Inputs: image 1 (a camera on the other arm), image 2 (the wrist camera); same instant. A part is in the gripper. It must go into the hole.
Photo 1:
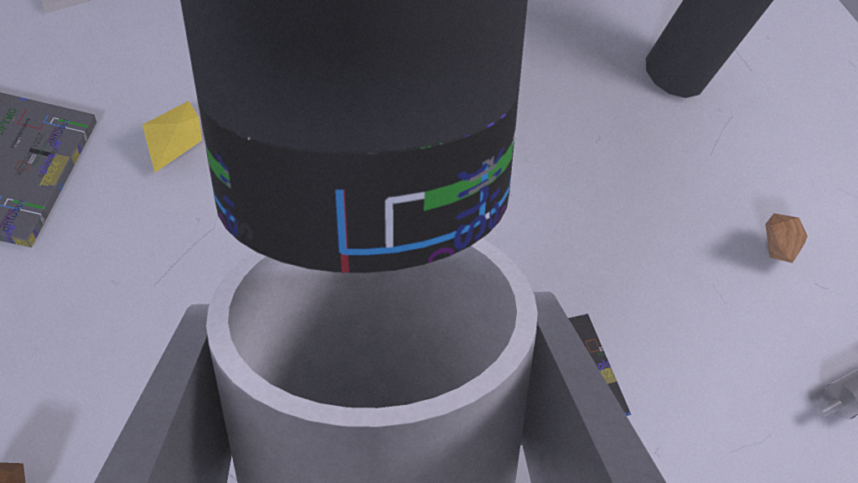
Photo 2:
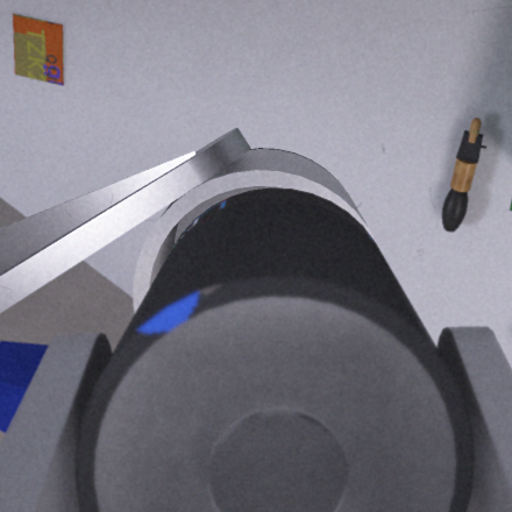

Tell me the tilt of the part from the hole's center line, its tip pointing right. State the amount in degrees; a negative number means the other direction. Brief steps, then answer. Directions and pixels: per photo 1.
Tip at (364, 188)
20 mm back along its center line: (358, 13)
If it were straight, that would be at (358, 13)
The difference has a component of 0.0 px left
At about 10.16 px/mm, that's 0.0 / 10.16 = 0.0 mm
Its rear end leans asin(0.0 / 20) = 0° that way
Answer: 0

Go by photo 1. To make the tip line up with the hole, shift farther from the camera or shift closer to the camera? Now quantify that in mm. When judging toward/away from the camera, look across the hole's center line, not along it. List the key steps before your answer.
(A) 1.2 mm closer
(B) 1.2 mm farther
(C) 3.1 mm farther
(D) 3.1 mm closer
Photo 1: tip at (364, 188), hole at (374, 300)
Photo 2: tip at (276, 302), hole at (261, 296)
Let g be the gap along the axis, d the offset away from photo 1's camera, and s the offset to the right in photo 1
s ≈ -0.7 mm
In photo 1 it looks 12.8 mm out along the axis: 0.78 g + 0.63 d = 12.8
In photo 2 it looks 2.1 mm across the axis (right is positive): 0.81 d + 0.59 s = 2.1
Solving: g = 13.9 mm, d = 3.1 mm
Answer: D
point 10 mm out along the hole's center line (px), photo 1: (372, 232)
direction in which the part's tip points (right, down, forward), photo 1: [-0.02, 0.83, 0.56]
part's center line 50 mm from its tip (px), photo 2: (277, 425)
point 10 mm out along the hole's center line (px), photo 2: (261, 312)
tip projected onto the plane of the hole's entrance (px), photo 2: (276, 282)
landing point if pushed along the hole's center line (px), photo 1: (367, 285)
